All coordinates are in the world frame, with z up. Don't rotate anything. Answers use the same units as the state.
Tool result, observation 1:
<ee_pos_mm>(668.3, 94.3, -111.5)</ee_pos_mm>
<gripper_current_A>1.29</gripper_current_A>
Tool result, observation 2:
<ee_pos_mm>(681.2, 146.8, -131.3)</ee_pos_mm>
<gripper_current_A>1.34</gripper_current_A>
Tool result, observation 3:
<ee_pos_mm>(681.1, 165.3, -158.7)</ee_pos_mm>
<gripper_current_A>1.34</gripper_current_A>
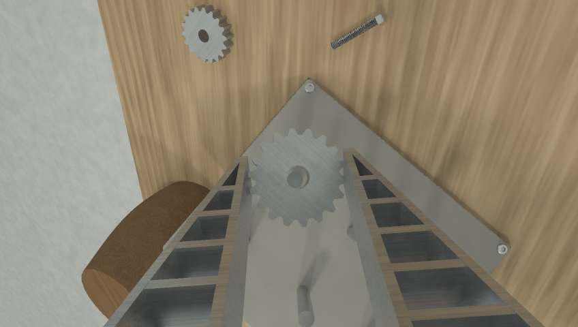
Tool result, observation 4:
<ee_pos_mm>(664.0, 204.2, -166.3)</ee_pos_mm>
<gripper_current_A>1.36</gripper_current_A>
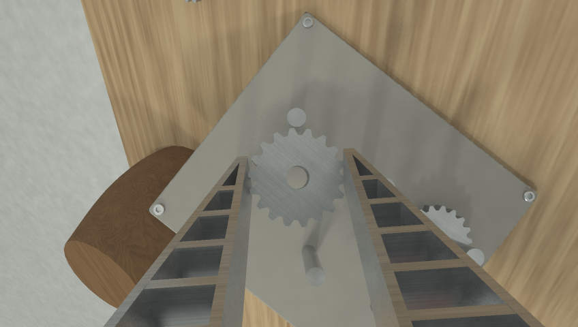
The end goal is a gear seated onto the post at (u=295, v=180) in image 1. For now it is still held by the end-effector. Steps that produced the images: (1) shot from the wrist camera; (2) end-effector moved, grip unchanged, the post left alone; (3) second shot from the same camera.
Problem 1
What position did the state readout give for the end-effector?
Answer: (664.0, 204.2, -166.3)
